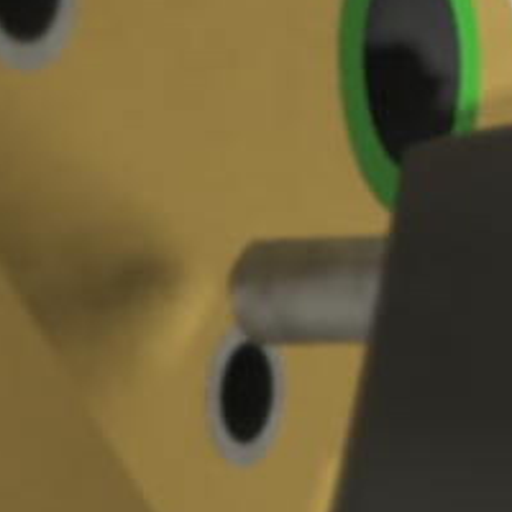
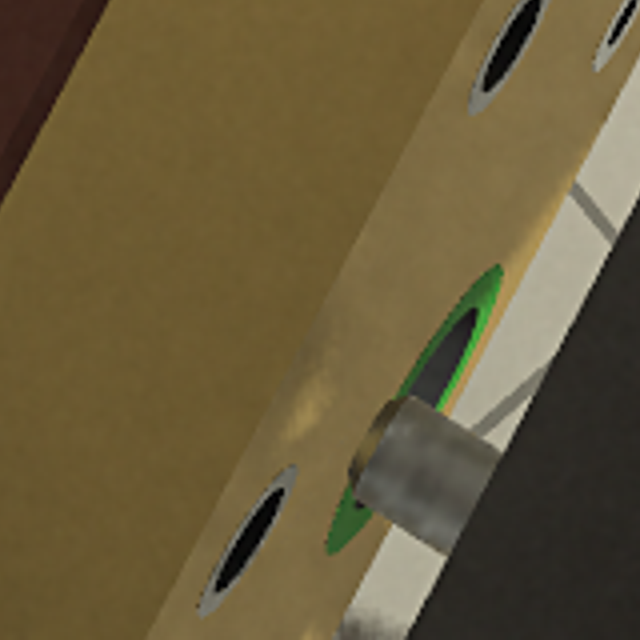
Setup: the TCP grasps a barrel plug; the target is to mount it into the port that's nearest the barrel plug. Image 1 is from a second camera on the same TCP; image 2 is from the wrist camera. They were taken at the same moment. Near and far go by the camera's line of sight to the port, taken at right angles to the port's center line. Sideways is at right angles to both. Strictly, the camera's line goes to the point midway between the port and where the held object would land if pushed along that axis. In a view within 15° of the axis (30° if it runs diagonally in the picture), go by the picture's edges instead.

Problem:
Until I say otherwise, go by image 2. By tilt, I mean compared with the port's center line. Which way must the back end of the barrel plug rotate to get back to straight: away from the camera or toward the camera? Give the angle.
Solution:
Toward the camera, 4°
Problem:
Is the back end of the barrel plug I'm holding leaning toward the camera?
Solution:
No.
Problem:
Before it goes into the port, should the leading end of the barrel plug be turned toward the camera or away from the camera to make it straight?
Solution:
away
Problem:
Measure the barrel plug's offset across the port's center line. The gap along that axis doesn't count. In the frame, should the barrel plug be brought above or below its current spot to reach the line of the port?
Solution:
Below
